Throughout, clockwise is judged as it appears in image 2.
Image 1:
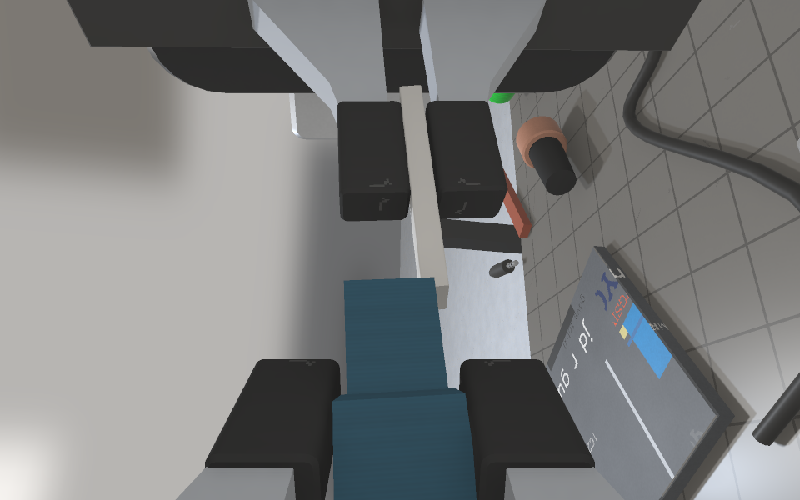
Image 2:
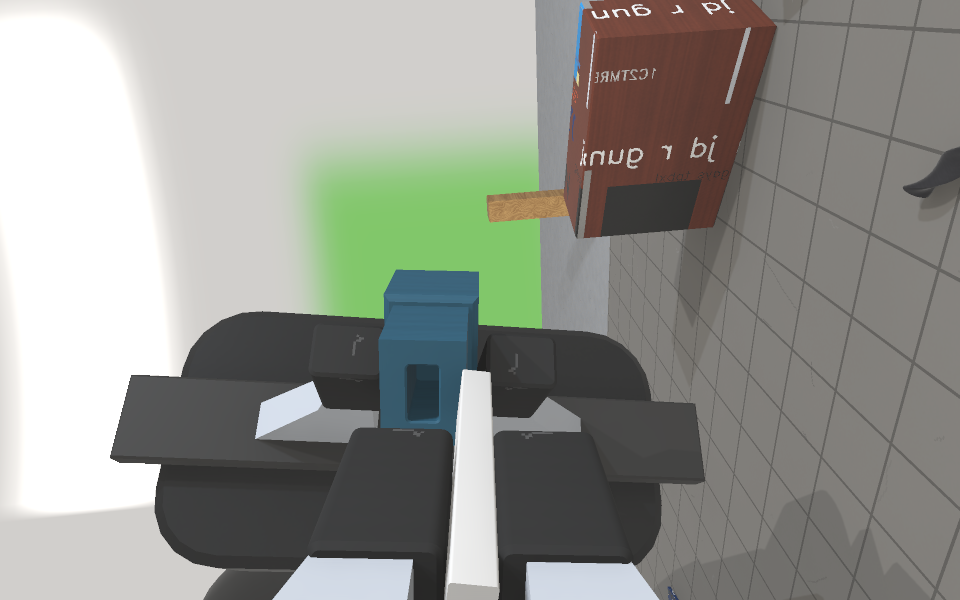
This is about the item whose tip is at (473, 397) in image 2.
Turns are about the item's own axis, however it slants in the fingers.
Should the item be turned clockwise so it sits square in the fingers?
no
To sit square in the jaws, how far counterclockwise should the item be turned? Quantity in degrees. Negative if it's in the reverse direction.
5
